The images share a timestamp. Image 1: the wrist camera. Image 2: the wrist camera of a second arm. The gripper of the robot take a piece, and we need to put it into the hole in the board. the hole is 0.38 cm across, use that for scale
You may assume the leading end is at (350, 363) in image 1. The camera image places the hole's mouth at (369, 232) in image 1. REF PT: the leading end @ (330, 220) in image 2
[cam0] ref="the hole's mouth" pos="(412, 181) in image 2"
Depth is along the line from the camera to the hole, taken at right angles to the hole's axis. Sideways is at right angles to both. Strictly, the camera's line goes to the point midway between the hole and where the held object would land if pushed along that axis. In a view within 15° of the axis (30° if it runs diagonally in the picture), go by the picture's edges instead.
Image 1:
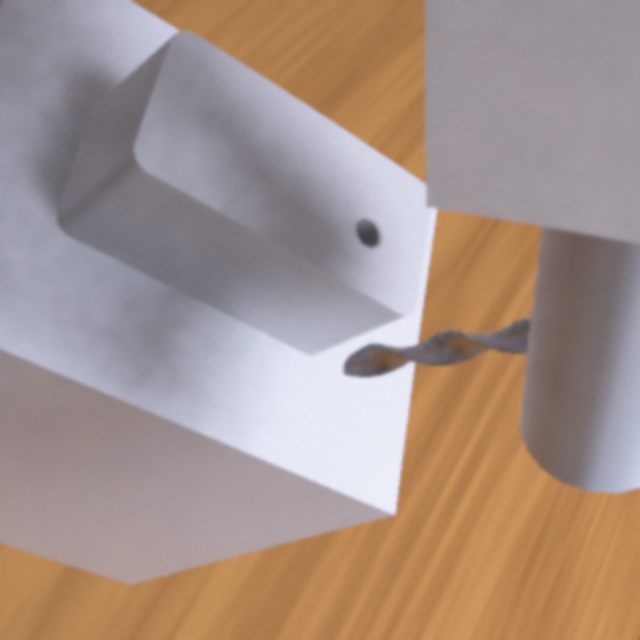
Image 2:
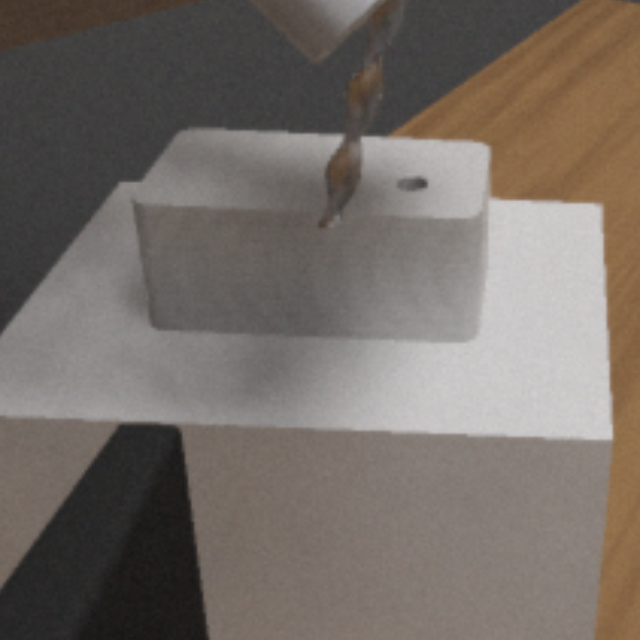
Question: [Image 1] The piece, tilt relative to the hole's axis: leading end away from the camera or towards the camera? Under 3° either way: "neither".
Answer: Towards

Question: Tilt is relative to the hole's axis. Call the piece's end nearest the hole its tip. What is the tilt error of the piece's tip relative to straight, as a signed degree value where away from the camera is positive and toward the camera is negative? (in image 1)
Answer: -10°

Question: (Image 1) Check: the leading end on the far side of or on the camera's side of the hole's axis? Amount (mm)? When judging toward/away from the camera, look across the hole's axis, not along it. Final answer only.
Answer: Camera's side, 20 mm

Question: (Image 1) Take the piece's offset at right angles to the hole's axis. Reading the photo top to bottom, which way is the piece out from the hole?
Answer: Toward the bottom

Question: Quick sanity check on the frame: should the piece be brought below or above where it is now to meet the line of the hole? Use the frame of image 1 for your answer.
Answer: Above

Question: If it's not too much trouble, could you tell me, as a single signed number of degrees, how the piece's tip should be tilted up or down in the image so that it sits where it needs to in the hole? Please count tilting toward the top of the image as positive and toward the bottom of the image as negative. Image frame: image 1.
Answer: -11°

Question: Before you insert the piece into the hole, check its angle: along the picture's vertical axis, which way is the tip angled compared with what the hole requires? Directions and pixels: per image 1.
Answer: Up
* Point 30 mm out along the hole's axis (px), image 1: (565, 137)
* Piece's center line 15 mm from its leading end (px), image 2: (363, 93)
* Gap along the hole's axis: 8 mm
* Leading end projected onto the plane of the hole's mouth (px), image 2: (333, 283)
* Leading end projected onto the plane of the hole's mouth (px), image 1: (304, 382)

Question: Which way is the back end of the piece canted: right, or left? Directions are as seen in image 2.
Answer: It's canted right.

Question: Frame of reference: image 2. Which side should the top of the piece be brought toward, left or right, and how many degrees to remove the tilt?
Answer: Left, 14°
